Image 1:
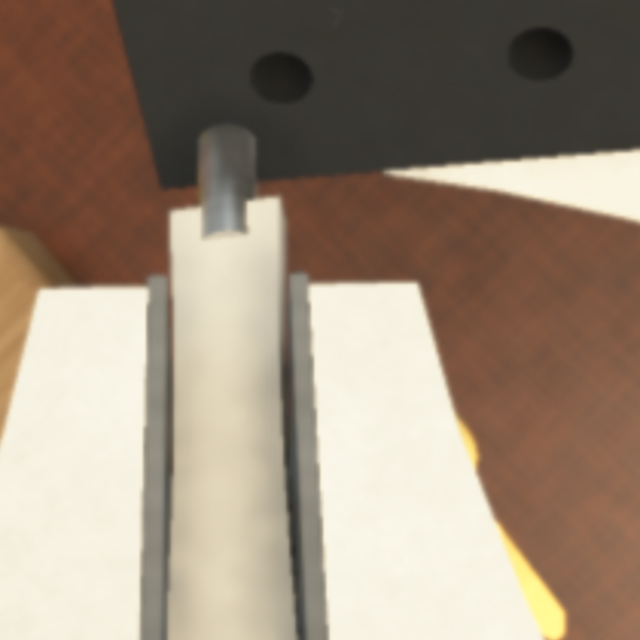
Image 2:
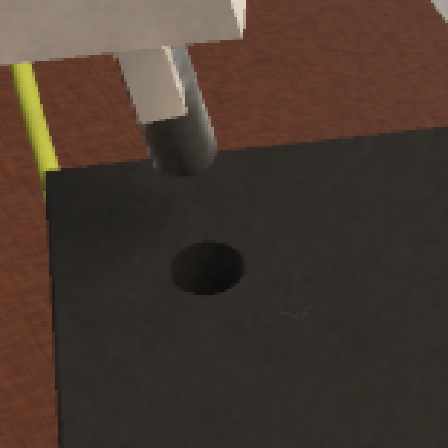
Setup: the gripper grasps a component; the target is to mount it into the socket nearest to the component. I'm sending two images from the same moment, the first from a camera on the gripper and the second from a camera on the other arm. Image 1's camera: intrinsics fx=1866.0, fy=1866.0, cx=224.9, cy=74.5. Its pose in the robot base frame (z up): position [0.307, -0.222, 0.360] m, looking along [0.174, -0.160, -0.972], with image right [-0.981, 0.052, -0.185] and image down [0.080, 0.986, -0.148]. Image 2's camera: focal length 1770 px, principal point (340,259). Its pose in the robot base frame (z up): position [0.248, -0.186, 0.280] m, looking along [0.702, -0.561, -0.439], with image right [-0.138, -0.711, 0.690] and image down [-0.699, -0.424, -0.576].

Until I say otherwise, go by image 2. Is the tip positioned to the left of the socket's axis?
Yes
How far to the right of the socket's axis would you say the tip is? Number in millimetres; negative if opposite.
-1
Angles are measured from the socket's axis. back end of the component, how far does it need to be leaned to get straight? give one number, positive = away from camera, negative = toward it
+5°
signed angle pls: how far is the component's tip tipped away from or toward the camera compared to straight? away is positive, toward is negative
+5°
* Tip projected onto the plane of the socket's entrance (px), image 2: (192,229)
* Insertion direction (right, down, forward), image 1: [0.09, -0.59, 0.80]
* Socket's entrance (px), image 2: (207,267)
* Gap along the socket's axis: 7 mm
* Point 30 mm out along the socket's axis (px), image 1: (246,366)
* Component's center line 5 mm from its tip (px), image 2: (165,98)
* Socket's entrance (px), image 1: (281,78)
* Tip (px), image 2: (185,154)
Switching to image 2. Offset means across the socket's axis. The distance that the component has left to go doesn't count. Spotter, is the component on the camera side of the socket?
No
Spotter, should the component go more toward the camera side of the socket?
Yes
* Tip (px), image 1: (226,142)
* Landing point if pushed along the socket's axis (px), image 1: (234,89)
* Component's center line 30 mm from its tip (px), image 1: (232,504)
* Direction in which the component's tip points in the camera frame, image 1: [-0.01, -0.71, 0.71]
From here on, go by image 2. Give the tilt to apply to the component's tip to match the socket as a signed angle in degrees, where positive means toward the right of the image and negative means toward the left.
-9°
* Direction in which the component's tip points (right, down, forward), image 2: [0.16, 0.62, 0.76]
